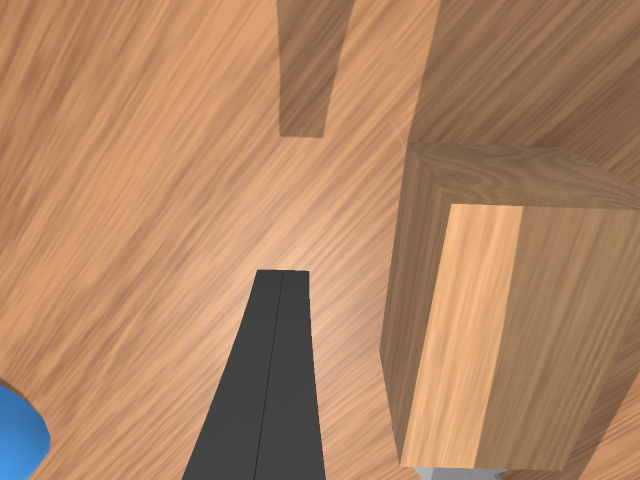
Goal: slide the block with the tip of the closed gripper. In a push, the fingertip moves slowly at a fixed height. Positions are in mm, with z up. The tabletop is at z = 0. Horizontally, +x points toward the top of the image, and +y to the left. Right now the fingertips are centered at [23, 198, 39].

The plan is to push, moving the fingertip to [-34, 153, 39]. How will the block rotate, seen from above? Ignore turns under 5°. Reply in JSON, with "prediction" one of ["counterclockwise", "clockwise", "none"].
{"prediction": "counterclockwise"}
